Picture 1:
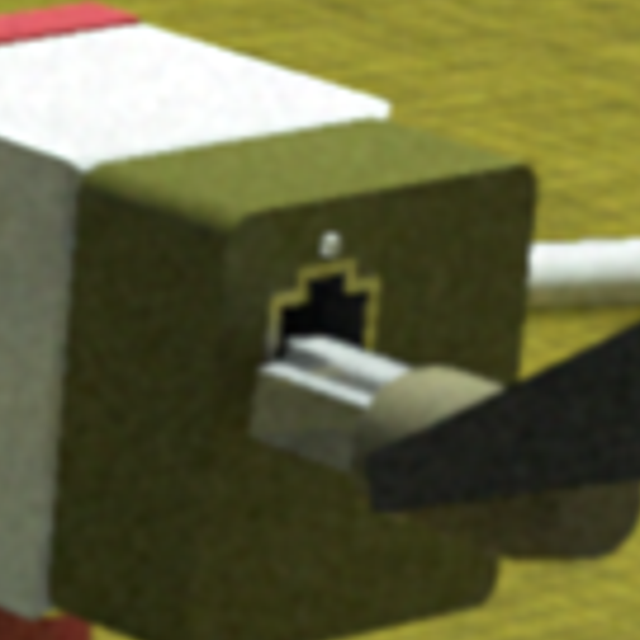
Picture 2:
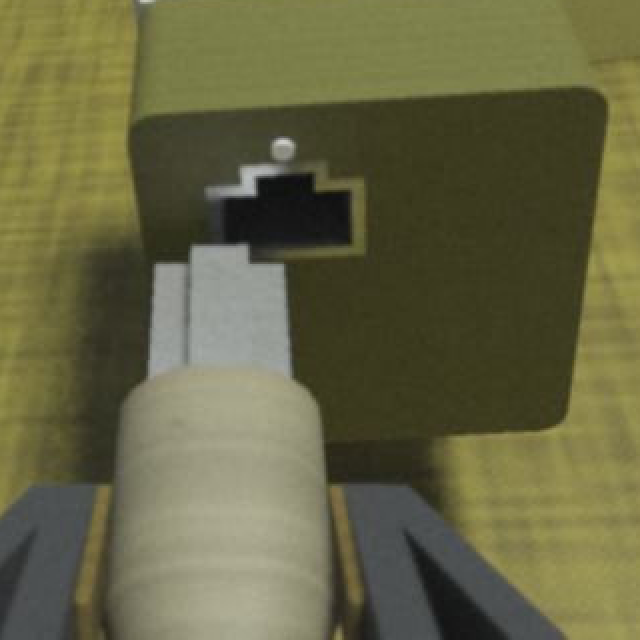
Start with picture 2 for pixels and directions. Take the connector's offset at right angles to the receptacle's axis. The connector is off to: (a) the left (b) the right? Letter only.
a

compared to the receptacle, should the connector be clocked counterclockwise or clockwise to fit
counterclockwise

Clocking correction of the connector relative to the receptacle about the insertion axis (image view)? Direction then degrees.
CCW 4.6 deg

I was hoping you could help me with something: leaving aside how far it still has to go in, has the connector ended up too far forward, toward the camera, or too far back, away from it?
back

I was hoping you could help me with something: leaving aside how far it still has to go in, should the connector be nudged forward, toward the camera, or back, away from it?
forward

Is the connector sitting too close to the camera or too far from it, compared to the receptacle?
Too far
